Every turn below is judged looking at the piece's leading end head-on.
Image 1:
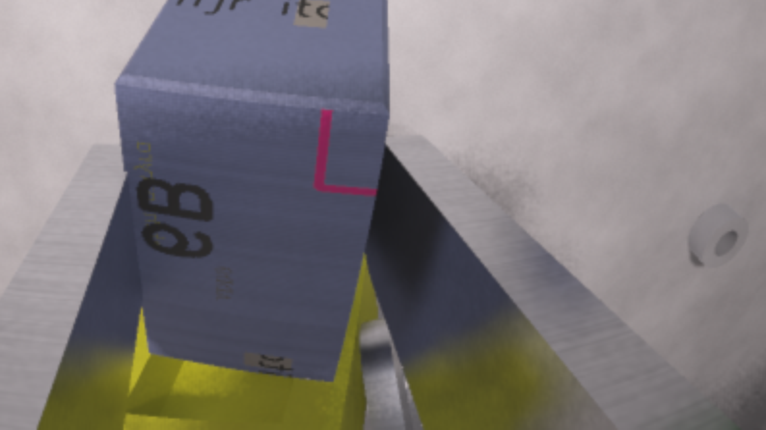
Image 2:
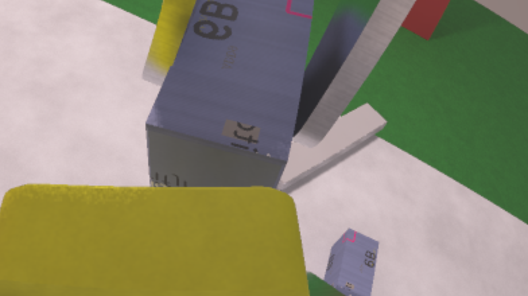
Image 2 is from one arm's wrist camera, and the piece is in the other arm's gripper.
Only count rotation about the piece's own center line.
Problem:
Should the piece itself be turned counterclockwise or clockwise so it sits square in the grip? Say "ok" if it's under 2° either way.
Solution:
clockwise
